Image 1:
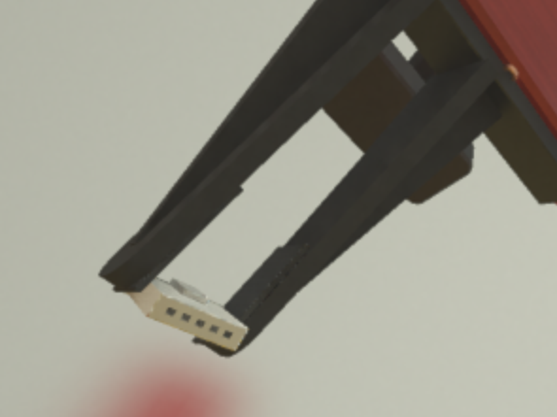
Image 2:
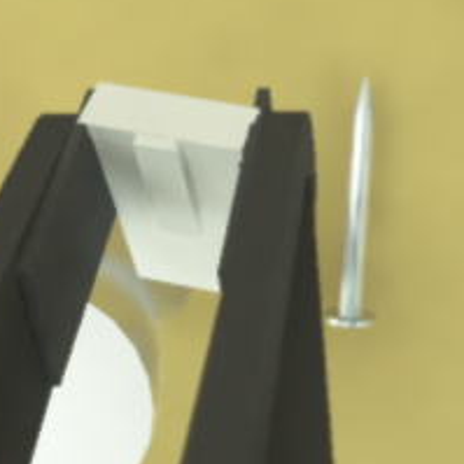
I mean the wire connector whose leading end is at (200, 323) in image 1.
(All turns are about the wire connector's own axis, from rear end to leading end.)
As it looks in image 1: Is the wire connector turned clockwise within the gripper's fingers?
No
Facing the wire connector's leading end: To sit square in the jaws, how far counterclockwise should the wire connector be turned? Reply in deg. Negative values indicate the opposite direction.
-13.4
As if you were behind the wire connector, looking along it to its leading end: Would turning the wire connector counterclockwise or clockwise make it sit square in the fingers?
Counterclockwise
